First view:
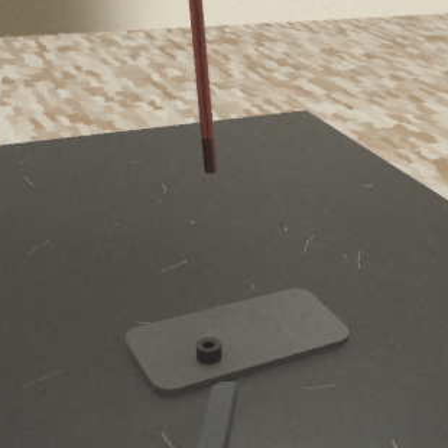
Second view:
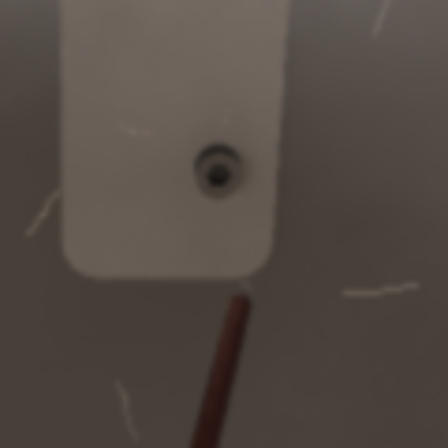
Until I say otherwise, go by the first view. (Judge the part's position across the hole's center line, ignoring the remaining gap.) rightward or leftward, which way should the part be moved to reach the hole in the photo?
leftward
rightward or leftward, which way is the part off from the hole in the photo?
rightward
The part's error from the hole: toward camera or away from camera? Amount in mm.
Away from camera, 1 mm.
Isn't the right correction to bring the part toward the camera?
Yes
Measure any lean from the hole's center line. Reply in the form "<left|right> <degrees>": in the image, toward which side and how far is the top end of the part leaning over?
left 3
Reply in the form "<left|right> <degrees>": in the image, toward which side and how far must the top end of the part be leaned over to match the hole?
right 3
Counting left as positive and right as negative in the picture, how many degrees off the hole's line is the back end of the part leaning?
3°
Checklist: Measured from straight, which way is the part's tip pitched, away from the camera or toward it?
The tip is pitched 9° toward the camera.
